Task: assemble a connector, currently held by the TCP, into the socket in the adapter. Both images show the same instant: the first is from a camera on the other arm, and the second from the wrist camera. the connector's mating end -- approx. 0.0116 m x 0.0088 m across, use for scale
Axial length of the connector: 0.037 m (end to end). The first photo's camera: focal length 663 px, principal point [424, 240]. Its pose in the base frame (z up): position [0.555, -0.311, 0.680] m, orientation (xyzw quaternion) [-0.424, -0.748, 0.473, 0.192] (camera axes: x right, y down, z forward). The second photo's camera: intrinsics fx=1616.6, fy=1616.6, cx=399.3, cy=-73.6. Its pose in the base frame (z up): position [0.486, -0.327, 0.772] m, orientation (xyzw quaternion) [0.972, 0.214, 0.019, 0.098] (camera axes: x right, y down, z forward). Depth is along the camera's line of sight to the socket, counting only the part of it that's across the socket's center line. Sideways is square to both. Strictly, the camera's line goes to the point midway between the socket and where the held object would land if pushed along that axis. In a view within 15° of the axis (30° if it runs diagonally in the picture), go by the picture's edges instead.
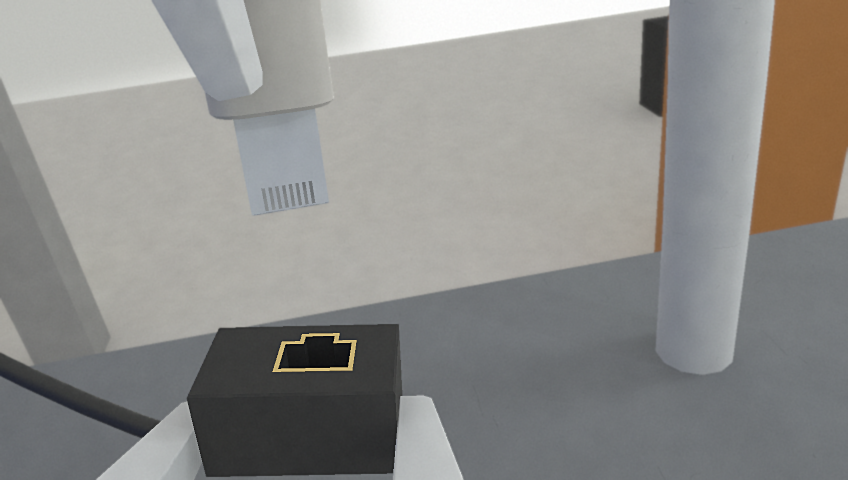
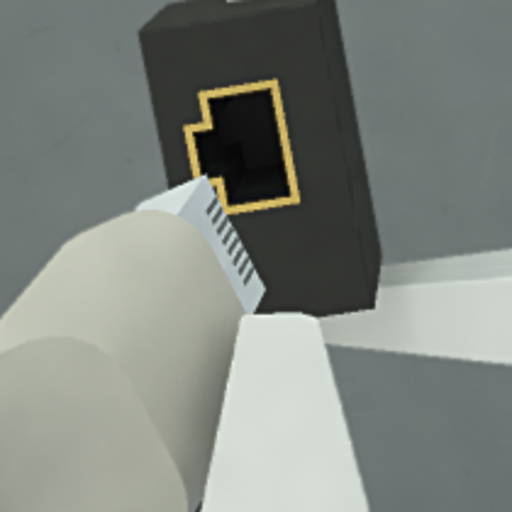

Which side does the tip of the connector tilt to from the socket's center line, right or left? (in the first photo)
right
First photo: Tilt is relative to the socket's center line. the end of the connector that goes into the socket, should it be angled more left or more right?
left
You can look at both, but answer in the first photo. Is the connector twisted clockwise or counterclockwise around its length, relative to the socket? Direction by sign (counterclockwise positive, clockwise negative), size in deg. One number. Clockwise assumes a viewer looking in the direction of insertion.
16
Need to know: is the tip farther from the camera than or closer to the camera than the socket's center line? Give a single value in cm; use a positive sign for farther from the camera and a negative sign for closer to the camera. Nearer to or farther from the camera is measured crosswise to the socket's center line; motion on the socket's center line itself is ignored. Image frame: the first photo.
0.1
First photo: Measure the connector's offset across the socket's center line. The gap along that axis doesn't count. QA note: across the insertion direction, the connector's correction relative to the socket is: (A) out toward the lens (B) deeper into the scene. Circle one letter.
A
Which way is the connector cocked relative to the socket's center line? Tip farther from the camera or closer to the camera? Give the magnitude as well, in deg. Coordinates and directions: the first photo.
7° closer
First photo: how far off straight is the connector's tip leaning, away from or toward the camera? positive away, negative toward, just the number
-7°
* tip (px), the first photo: [289, 203]
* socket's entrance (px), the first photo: [315, 355]
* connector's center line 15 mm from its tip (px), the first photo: [272, 107]
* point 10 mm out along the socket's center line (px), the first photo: [309, 307]
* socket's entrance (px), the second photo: [249, 147]
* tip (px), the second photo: [203, 245]
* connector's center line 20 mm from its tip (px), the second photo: [138, 346]
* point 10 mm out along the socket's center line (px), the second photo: [236, 172]
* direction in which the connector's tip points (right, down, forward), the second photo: [0.13, -0.19, 0.97]
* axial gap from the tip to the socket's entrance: 2.9 cm
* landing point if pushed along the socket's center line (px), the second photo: [246, 160]
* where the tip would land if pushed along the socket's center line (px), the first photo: [308, 353]
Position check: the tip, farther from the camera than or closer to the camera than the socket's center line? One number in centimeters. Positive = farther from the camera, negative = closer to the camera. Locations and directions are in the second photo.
0.1
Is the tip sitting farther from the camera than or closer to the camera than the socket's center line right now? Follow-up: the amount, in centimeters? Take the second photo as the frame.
0.1 cm farther
